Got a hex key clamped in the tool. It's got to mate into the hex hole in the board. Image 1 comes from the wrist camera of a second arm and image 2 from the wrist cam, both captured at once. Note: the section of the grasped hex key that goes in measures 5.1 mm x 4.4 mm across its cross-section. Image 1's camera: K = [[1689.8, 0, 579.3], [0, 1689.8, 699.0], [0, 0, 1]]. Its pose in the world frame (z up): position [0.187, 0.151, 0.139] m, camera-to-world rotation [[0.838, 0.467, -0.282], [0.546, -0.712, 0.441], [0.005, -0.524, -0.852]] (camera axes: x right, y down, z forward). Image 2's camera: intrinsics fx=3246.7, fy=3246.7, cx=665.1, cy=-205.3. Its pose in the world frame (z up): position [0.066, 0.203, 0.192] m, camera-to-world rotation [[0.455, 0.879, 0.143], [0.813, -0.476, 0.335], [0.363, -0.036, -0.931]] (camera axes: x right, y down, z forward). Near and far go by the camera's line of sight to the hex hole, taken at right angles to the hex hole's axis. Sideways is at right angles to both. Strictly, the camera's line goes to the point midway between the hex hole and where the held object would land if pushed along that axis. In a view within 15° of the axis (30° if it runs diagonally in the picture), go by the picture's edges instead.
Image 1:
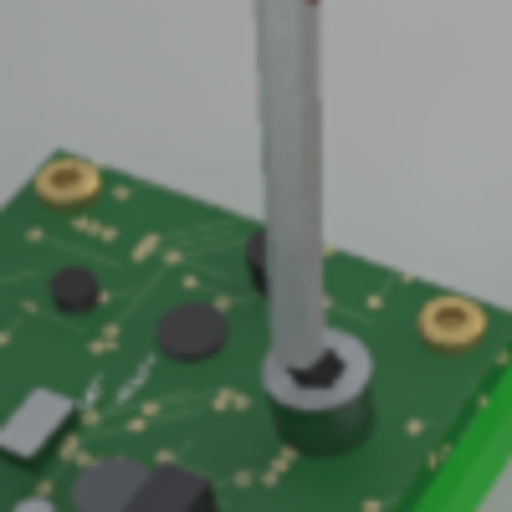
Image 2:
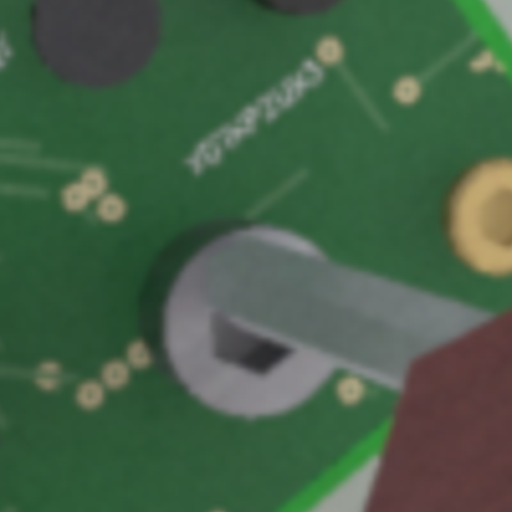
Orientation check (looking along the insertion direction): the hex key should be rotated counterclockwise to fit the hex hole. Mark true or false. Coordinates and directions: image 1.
True

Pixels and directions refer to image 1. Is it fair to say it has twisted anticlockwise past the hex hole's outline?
No

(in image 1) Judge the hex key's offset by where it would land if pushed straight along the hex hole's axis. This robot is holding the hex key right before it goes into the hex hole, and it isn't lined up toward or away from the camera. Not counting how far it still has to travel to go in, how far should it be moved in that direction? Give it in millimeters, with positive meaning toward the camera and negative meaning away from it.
+2.0 mm

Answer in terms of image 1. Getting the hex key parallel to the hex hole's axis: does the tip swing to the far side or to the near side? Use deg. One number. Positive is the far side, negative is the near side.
0.1

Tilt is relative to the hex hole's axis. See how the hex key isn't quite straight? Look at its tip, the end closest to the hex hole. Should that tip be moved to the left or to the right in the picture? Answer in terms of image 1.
Right
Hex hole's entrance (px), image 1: (316, 368)
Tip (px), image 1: (297, 352)
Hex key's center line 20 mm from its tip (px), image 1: (292, 184)
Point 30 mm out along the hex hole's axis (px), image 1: (268, 106)
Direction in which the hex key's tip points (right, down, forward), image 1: [-0.12, 0.54, 0.83]
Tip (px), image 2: (243, 280)
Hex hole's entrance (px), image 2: (257, 322)
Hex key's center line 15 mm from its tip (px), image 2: (347, 318)
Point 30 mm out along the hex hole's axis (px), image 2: (418, 397)
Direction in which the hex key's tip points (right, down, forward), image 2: [-0.46, 0.01, 0.89]
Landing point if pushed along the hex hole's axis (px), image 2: (241, 280)
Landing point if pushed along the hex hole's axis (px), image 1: (298, 355)
